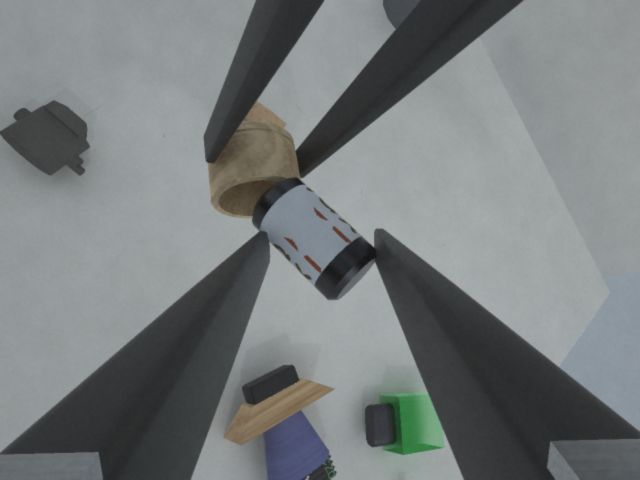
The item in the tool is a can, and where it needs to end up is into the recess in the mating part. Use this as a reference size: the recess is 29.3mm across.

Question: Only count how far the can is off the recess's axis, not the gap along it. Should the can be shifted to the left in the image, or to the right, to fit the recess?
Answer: It should be shifted to the left.

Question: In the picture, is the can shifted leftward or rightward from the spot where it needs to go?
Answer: It's shifted rightward.

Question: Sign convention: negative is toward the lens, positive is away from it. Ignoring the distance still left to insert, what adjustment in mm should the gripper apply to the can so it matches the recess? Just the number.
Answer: 10

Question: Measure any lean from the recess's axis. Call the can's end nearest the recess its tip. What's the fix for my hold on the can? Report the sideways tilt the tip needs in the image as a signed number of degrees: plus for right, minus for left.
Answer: 35°
